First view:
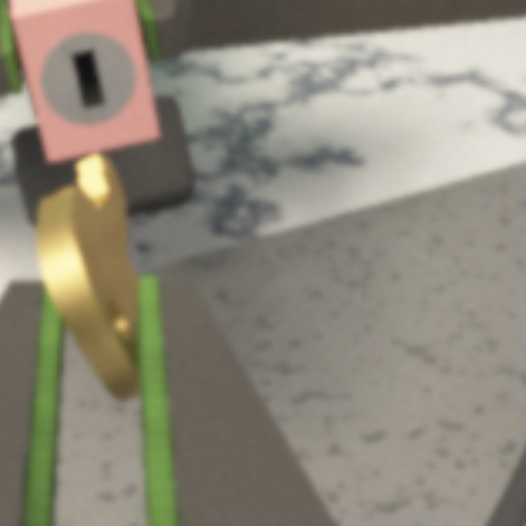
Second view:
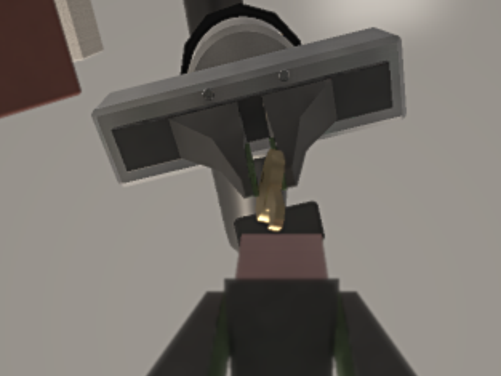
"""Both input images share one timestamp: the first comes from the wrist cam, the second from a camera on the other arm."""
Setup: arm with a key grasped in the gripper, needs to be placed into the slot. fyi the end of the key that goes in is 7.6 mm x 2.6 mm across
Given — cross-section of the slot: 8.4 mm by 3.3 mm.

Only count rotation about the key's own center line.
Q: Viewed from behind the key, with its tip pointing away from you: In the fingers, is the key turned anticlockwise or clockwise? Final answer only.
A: Anticlockwise

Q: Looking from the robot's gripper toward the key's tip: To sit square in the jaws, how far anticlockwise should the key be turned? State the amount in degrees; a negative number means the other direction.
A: -27

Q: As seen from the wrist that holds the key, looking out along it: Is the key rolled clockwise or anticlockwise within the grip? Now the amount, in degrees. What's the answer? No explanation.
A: 27 degrees anticlockwise

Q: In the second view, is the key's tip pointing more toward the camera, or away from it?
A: Toward

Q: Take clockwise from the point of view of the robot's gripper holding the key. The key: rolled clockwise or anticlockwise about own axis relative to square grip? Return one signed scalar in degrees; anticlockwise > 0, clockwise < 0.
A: 27
